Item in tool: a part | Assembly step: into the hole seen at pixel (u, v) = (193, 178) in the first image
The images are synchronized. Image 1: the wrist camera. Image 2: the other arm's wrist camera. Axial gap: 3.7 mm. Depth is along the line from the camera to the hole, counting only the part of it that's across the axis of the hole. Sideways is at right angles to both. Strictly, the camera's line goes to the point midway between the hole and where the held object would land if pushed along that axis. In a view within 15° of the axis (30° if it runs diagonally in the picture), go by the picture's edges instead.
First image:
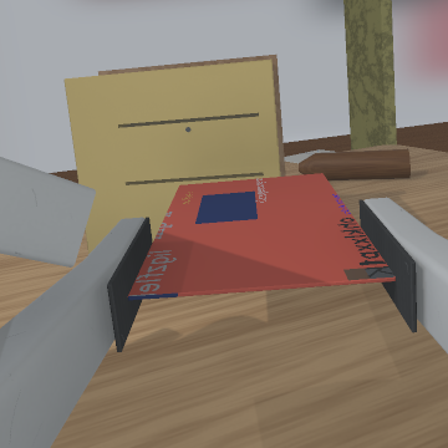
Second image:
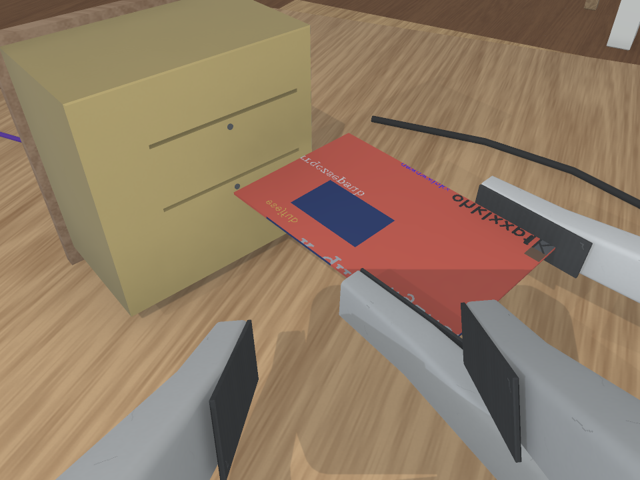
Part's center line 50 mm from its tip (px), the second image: [404, 230]
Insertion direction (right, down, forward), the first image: [0.09, -0.16, 0.98]
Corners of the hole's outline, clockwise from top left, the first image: [127, 181], [260, 172], [261, 175], [128, 185]
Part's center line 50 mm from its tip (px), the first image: [254, 226]

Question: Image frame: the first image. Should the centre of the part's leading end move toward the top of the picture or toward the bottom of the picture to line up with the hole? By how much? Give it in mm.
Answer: Down, 0.8 mm
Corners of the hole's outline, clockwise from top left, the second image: [166, 207], [296, 148], [296, 151], [166, 210]
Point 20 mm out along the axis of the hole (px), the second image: [272, 205]
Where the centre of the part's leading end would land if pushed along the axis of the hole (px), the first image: [250, 178]
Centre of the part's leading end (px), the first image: [250, 180]

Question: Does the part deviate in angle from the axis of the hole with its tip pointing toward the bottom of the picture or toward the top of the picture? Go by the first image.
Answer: Up

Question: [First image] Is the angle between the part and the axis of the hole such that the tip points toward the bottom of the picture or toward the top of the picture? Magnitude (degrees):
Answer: Up, 2 degrees
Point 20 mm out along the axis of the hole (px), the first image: [184, 191]
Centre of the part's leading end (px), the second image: [294, 161]

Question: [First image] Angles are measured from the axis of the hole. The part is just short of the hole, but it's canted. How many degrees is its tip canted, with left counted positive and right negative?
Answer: +3°

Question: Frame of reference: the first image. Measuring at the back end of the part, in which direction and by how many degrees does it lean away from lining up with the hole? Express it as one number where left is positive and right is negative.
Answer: -3°
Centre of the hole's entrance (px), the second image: [235, 177]
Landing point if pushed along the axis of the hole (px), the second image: [288, 157]
